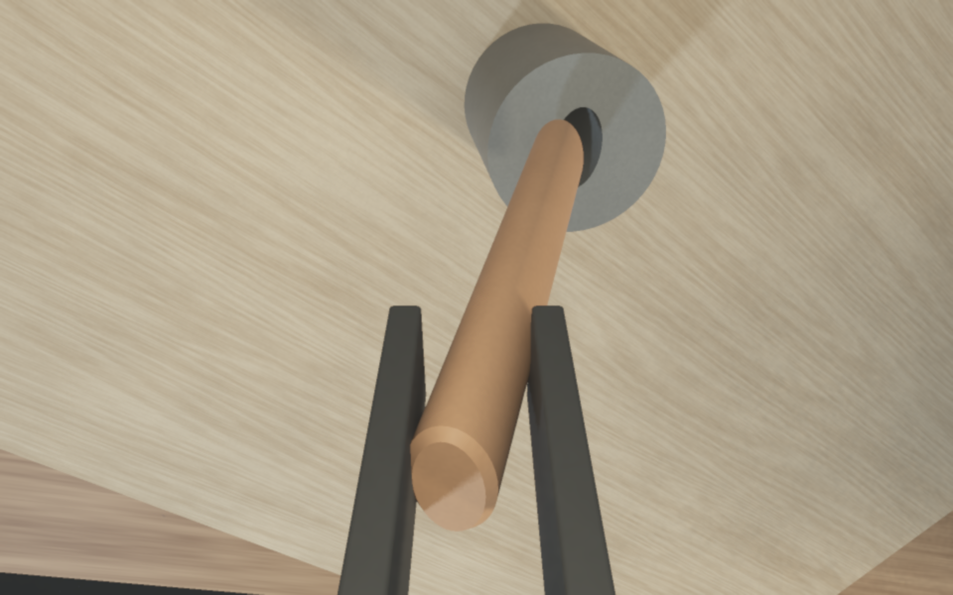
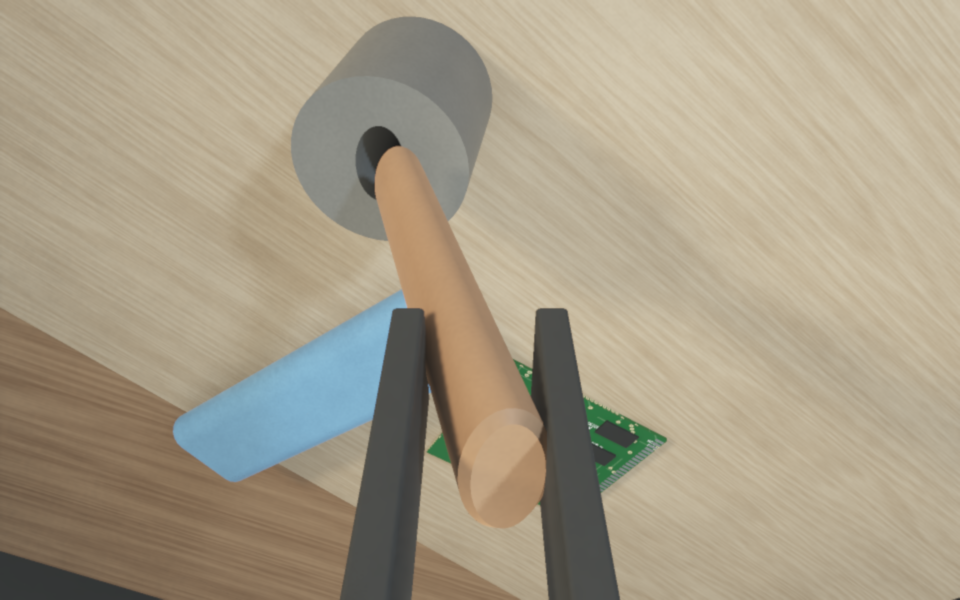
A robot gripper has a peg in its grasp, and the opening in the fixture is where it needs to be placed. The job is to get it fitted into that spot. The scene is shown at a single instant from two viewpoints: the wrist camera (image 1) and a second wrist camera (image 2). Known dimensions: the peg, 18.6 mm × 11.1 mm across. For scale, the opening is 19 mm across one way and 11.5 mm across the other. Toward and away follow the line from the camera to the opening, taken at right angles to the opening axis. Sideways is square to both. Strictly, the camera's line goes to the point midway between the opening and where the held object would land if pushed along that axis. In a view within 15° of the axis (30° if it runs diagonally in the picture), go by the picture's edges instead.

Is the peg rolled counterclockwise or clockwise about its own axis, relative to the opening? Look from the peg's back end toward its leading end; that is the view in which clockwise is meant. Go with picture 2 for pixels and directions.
Counterclockwise

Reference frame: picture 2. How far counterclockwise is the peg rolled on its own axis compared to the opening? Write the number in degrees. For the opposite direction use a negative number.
7

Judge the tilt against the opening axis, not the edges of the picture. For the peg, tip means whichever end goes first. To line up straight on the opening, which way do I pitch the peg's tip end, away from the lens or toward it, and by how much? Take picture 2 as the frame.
Toward the lens, 17°

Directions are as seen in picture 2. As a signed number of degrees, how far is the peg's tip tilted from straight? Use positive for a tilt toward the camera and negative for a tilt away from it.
-17°

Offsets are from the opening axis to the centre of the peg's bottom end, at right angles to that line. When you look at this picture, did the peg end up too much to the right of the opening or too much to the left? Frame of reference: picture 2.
right

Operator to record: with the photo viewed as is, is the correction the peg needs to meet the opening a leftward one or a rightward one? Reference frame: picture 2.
Leftward
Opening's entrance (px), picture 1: [576, 149]
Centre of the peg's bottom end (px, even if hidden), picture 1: [557, 158]
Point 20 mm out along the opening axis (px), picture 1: [603, 180]
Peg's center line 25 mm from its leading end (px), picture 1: [538, 216]
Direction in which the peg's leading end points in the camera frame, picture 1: [0.24, -0.59, 0.77]
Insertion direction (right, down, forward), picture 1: [-0.14, -0.50, 0.85]
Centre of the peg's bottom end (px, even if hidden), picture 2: [400, 185]
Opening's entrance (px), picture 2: [380, 164]
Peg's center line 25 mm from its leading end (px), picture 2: [418, 235]
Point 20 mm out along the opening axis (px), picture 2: [355, 211]
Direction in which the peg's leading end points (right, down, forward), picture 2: [-0.24, -0.51, 0.83]
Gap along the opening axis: 7.5 mm
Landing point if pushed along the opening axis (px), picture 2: [407, 169]
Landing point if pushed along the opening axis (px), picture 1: [549, 147]

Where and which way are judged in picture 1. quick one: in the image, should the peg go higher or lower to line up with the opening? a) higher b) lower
b

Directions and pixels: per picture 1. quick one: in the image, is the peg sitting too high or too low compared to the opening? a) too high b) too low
a
